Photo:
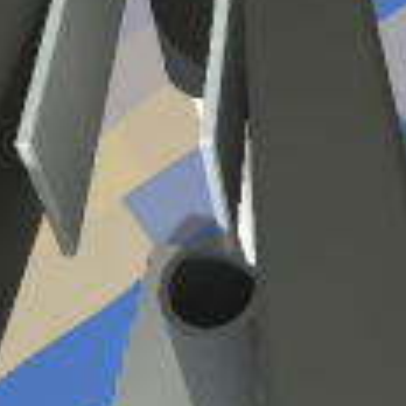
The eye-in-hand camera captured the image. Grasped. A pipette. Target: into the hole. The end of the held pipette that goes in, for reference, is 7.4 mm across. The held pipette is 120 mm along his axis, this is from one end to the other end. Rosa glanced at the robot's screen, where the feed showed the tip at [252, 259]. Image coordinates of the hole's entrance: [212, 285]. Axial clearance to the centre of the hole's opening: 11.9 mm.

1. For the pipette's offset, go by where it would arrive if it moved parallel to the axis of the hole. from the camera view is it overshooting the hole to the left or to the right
to the right

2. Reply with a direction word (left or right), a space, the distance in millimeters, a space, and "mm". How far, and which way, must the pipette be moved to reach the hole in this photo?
left 6.5 mm

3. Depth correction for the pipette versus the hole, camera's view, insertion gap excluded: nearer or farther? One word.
farther

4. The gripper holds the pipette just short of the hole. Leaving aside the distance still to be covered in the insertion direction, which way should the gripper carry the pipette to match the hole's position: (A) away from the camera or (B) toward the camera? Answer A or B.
A
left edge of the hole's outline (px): [168, 297]
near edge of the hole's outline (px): [220, 326]
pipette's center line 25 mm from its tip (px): [236, 166]
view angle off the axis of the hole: 27°
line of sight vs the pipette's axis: 27°
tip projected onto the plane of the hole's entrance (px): [259, 296]
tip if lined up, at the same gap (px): [202, 247]
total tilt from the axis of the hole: 0°
